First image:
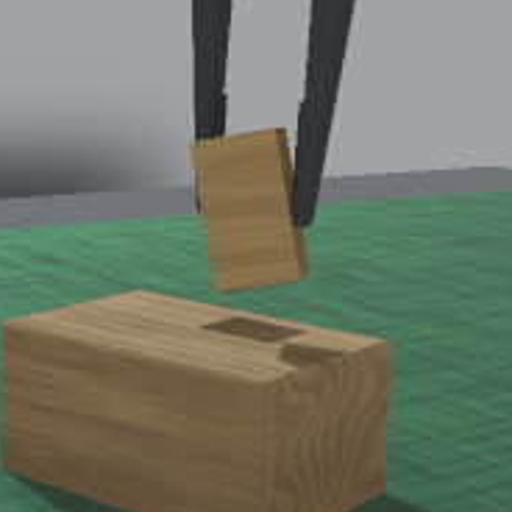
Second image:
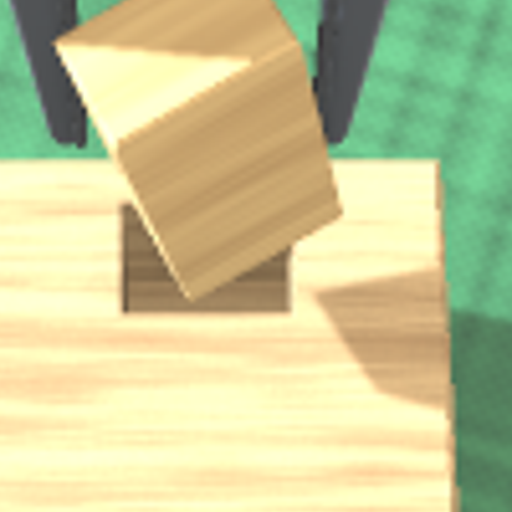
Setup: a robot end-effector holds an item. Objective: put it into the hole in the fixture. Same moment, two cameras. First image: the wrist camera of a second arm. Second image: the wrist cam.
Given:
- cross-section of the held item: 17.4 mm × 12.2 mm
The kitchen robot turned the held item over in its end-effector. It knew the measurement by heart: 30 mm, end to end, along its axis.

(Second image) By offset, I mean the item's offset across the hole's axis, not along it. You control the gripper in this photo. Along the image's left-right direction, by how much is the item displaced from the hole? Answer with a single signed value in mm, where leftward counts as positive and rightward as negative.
-3.1 mm
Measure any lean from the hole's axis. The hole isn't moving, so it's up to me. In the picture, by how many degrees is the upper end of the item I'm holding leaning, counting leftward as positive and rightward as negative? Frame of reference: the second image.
12°
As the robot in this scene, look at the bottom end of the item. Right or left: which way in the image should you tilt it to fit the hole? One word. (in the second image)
left
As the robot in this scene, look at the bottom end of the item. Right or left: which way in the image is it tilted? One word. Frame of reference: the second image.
right
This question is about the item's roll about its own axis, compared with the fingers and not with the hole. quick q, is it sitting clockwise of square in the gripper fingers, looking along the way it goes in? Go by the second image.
no
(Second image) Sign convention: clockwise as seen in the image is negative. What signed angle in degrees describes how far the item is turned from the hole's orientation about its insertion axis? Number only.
26
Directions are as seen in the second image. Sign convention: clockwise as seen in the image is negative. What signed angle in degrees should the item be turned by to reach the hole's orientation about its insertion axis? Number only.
-26
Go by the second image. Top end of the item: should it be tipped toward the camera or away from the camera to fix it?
away
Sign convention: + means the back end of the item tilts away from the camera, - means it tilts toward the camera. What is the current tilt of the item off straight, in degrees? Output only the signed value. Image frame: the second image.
-3
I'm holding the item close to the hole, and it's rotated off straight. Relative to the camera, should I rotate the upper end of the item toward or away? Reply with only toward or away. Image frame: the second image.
away
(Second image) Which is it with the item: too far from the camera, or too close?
Too close to the camera, 1.0 mm.
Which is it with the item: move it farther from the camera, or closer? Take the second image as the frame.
Move it farther from the camera, 1.0 mm.
